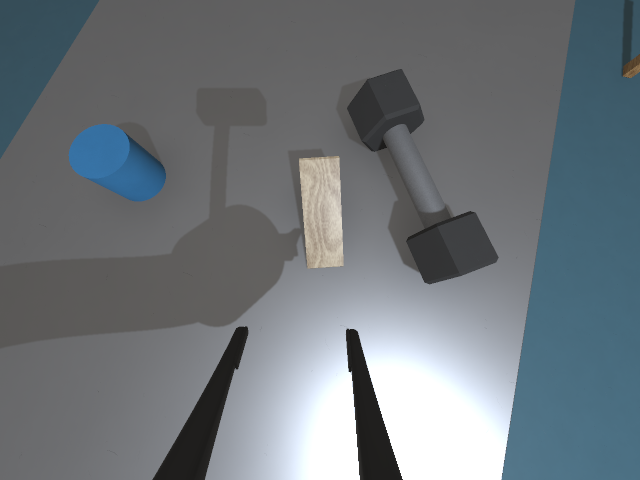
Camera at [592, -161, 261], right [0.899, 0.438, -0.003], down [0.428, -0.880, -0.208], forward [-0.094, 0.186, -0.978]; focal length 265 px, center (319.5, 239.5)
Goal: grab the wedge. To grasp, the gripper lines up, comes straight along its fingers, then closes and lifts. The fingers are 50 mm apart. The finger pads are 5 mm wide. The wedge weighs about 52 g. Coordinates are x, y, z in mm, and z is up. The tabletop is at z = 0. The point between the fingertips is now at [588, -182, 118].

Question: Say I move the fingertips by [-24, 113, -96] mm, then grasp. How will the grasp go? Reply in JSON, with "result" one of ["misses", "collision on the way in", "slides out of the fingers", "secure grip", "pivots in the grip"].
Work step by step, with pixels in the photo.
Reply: Open fingertips: [311, 193] and [363, 194]
Their height above the table: 22 mm
Way in: a finger hits the wedge at [309, 203].
Answer: {"result": "collision on the way in"}
